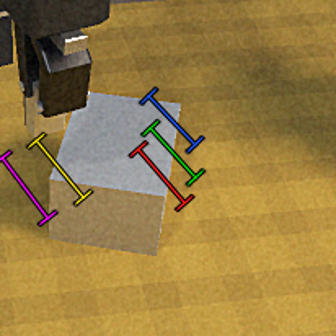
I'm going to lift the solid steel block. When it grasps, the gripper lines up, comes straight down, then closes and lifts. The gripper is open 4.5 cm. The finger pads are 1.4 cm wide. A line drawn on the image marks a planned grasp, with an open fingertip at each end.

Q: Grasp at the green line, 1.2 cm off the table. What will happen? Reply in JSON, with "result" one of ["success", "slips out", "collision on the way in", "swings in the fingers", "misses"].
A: {"result": "slips out"}
